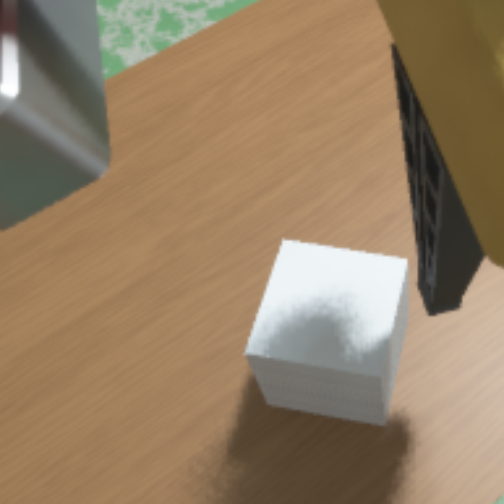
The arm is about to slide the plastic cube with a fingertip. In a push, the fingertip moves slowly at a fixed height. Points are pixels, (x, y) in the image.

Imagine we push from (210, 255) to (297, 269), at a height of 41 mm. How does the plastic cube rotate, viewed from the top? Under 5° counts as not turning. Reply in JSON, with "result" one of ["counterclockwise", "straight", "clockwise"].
{"result": "clockwise"}
